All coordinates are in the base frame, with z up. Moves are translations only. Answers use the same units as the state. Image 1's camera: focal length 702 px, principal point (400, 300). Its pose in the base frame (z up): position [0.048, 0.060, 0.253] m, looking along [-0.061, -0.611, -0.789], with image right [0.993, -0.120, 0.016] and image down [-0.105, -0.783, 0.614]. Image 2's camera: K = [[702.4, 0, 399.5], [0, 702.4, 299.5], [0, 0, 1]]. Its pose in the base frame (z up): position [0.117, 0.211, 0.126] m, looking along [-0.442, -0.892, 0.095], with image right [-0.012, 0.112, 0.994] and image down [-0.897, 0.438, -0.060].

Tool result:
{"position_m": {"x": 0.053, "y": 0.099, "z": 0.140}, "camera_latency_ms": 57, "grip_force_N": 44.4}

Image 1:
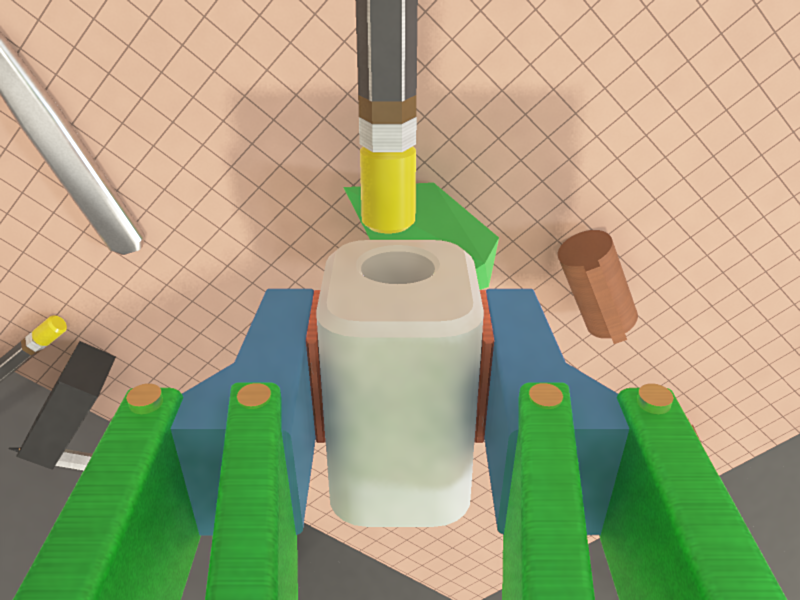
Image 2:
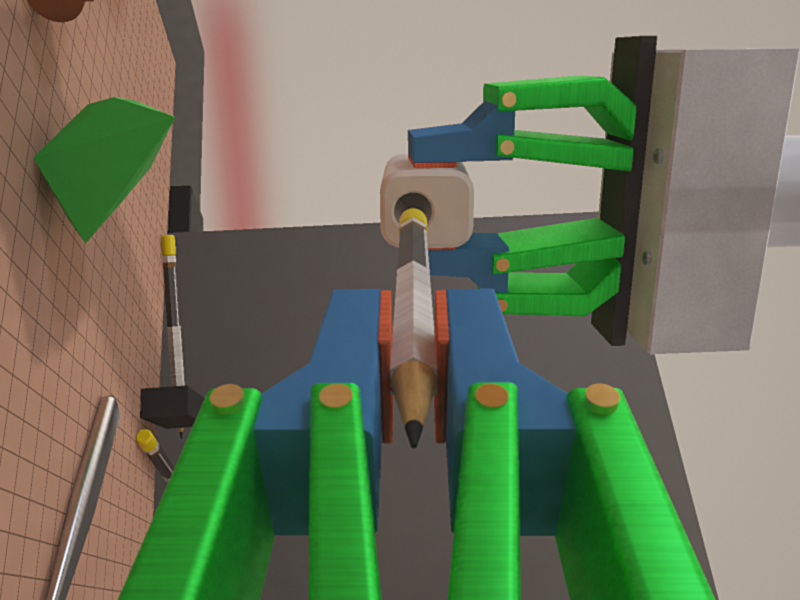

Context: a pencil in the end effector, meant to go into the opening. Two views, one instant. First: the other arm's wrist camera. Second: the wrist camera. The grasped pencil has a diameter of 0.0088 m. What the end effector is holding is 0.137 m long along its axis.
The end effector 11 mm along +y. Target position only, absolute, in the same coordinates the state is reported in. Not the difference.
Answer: {"x": 0.053, "y": 0.110, "z": 0.140}

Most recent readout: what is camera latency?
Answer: 57 ms
